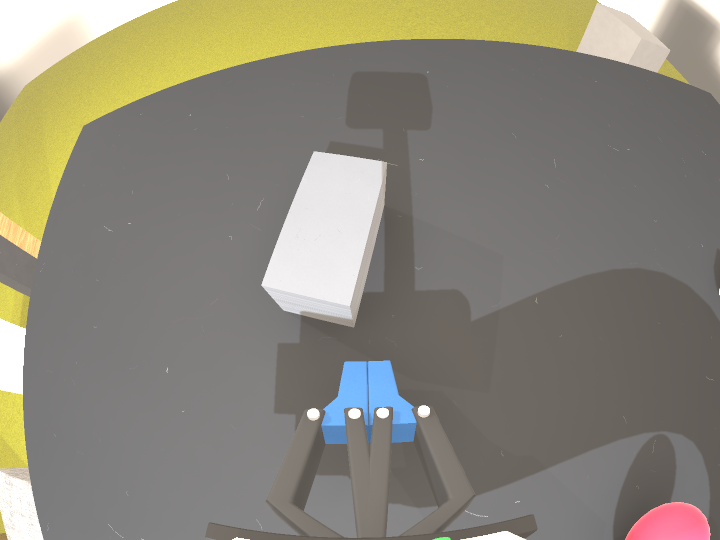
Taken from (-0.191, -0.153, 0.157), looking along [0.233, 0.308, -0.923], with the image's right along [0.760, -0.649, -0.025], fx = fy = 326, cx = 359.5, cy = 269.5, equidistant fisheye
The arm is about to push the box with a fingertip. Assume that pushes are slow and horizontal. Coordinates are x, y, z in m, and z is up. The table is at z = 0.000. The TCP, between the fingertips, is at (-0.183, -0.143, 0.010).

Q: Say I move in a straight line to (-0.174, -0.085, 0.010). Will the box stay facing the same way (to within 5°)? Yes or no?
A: No
